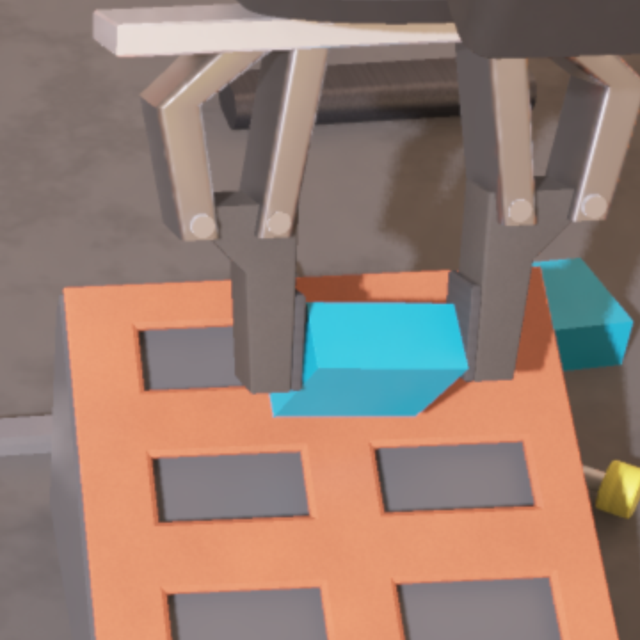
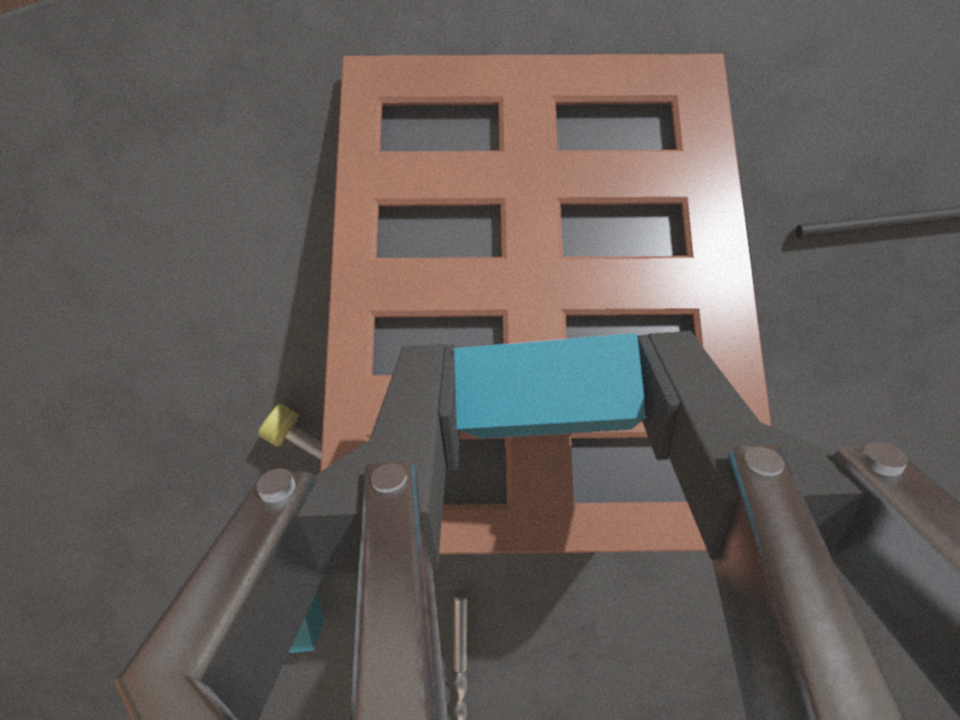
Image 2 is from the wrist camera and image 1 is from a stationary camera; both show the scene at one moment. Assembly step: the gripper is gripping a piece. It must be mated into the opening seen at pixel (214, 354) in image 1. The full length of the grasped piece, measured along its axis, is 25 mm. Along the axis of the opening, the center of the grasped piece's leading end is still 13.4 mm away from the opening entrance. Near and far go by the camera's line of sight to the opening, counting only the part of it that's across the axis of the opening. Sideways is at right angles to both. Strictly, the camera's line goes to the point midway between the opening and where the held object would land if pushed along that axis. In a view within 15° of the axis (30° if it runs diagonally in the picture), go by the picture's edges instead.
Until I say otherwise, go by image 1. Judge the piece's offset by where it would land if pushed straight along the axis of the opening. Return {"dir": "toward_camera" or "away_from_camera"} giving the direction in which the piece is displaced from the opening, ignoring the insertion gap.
{"dir": "toward_camera"}
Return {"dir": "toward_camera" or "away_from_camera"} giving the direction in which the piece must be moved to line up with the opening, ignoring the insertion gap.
{"dir": "away_from_camera"}
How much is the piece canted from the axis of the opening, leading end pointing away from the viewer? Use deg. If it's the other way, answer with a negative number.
-5
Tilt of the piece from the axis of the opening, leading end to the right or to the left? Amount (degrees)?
left, 9°
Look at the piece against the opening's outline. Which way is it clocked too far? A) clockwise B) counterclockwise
B
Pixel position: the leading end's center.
(338, 385)
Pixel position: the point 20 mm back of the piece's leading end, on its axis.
(377, 345)
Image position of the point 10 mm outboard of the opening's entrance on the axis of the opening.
(221, 335)
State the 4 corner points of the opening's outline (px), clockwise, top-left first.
(137, 326), (283, 320), (292, 382), (144, 389)
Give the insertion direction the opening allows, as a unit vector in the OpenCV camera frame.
[0.02, 0.39, 0.92]
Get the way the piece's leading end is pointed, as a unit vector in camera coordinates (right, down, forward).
[-0.16, 0.40, 0.90]
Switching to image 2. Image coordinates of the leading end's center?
(552, 400)
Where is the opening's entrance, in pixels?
(642, 469)
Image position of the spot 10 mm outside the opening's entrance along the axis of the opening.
(656, 468)
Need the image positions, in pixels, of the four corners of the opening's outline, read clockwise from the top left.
(571, 437), (708, 436), (714, 501), (574, 503)
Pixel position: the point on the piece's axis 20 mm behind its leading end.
(547, 386)
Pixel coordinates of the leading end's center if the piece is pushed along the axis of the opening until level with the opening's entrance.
(544, 408)
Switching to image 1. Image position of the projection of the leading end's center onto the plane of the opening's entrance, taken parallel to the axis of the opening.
(325, 410)
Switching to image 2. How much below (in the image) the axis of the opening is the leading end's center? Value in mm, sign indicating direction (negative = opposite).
-14.5
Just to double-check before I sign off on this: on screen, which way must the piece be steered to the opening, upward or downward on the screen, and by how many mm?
Downward, 14.5 mm
